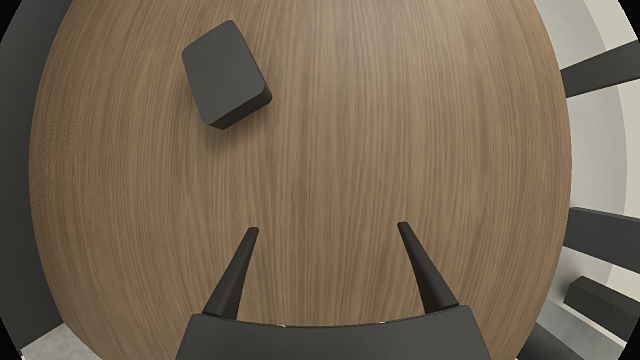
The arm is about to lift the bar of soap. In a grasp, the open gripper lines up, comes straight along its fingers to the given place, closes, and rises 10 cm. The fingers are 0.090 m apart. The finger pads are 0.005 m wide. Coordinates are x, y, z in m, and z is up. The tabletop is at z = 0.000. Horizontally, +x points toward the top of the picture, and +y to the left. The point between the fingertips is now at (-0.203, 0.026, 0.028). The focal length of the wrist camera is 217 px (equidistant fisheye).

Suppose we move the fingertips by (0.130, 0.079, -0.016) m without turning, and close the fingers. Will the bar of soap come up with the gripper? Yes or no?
Yes
